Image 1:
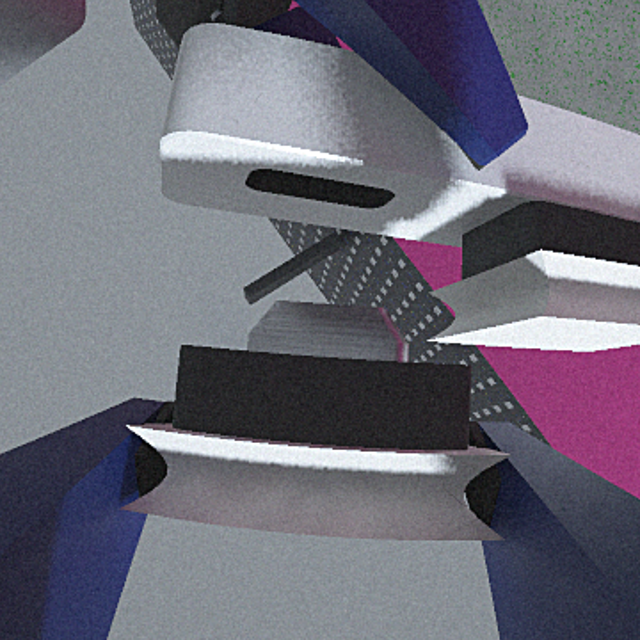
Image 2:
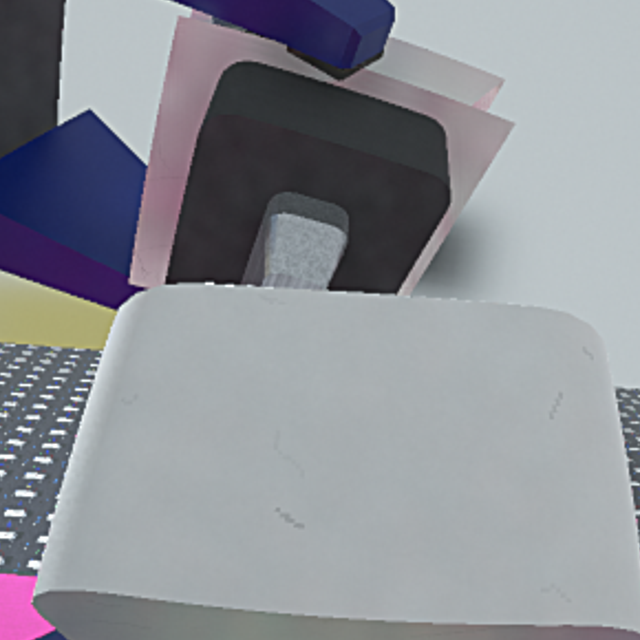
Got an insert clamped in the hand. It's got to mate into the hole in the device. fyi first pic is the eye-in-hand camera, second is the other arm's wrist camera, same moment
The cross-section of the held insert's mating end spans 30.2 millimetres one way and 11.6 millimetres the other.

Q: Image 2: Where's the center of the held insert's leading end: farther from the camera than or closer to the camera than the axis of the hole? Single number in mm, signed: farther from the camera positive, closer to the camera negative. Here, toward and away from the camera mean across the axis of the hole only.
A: 2.8

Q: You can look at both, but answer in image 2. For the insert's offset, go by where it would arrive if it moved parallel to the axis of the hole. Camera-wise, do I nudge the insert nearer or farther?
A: nearer

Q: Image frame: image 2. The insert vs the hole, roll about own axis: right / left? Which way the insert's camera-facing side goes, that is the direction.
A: Right

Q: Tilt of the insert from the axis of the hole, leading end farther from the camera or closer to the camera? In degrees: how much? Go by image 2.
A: 0.4 deg farther

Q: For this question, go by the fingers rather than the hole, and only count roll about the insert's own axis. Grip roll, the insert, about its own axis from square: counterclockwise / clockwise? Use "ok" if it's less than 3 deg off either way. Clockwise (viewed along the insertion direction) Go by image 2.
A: ok

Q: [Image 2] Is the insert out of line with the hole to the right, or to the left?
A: left
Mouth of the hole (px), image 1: (320, 189)
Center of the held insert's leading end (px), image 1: (330, 307)
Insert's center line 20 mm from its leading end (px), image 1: (323, 410)
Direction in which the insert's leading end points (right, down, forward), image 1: [0.07, -0.95, 0.29]
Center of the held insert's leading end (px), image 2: (276, 326)
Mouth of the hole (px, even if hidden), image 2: (314, 493)
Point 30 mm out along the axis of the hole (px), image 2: (333, 303)
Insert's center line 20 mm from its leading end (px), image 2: (292, 230)
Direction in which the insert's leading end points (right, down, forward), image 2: [-0.05, 0.80, -0.60]
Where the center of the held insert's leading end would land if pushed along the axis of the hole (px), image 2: (250, 496)
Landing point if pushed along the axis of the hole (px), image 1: (339, 179)

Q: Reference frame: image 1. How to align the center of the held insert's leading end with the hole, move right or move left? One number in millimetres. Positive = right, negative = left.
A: -3.9

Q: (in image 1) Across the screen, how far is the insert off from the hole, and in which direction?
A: 3.9 mm to the right
